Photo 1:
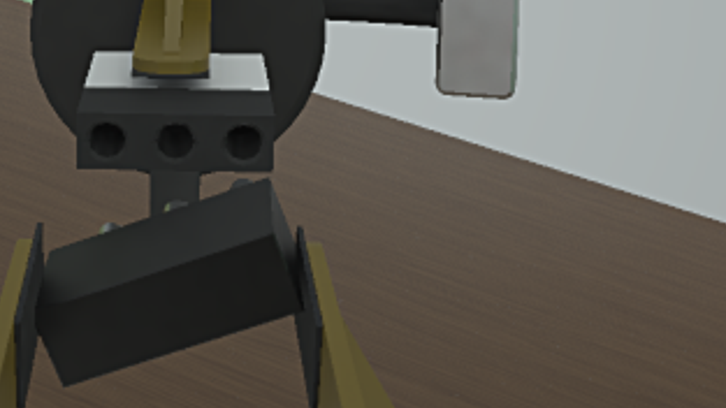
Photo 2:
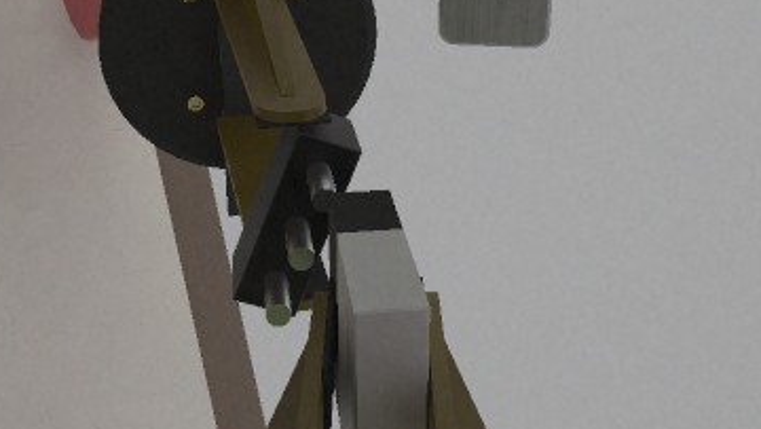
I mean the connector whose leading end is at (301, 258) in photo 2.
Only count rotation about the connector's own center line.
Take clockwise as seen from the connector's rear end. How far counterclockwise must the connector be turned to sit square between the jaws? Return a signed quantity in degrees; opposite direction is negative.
-22
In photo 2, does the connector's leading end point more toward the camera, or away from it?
Toward
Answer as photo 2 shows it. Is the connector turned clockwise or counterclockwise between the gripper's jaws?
Clockwise
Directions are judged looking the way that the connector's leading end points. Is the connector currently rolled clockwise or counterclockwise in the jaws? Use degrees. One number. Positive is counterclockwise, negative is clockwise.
22
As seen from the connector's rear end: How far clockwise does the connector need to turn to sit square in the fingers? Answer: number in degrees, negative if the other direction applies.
22
